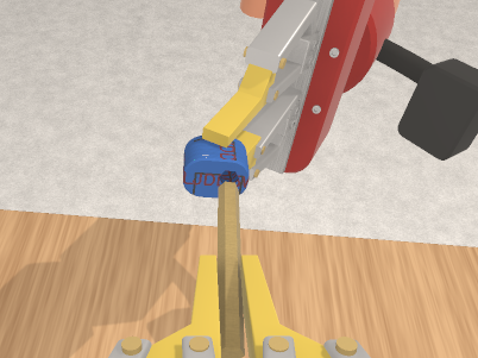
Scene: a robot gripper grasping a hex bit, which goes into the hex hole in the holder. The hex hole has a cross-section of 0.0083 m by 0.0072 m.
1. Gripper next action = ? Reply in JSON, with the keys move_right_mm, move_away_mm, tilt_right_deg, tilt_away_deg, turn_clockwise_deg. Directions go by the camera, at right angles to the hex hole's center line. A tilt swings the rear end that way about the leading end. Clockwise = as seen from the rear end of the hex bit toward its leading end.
{"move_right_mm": 0.6, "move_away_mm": 3.3, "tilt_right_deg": 2, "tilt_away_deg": 0, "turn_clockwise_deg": -2}
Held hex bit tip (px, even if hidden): x=228, y=188
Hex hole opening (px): x=229, y=178
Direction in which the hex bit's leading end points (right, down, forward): [0.04, -0.70, 0.71]
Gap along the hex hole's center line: 10.0 mm
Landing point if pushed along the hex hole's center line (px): x=227, y=171
